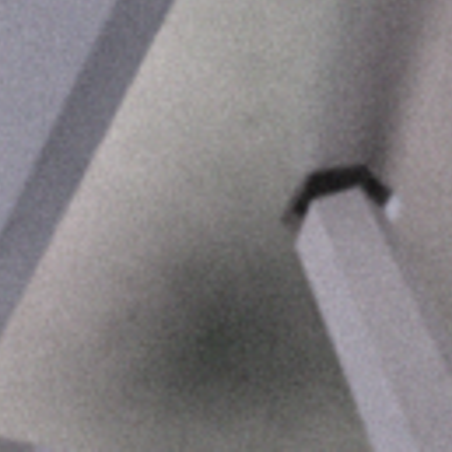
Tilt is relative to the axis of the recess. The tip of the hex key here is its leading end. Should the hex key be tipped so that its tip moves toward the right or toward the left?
Its tip should move toward the right.
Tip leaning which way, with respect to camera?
Away from the camera.
